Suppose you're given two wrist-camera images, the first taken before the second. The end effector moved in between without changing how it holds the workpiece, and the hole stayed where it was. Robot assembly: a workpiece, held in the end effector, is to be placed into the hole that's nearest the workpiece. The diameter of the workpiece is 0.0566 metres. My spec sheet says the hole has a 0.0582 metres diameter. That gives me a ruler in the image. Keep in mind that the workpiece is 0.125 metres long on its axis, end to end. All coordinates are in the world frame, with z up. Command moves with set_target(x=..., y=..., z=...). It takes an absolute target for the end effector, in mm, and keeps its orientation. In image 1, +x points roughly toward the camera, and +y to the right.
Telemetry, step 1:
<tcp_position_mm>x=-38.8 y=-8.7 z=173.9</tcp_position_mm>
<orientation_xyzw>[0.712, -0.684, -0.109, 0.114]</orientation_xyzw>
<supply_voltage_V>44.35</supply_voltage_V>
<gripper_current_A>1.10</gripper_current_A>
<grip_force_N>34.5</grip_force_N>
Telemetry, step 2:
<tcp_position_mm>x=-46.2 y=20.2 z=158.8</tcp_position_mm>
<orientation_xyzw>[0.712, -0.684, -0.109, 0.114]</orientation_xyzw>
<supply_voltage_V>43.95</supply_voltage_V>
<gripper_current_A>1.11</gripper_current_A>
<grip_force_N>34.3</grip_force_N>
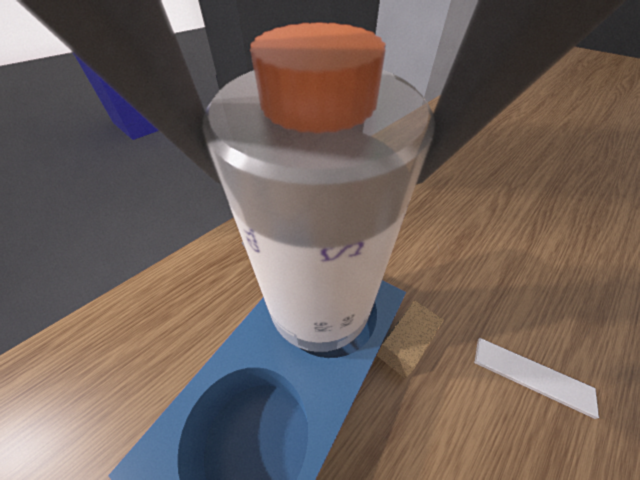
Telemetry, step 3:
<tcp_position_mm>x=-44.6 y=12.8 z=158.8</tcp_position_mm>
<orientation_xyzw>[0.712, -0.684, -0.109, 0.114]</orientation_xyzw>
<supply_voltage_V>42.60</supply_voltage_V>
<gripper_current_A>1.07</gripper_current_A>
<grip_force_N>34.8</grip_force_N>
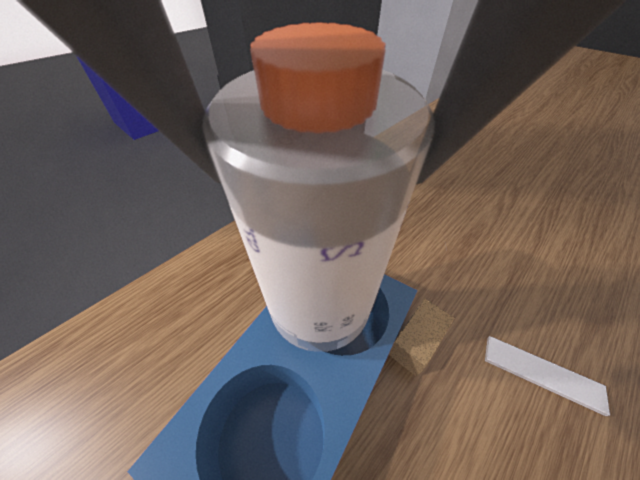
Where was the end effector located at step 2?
x=-46.2 y=20.2 z=158.8
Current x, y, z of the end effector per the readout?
x=-44.6 y=12.8 z=158.8
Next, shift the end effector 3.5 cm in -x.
set_target(x=-79.6, y=12.8, z=158.8)
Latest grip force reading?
34.8 N
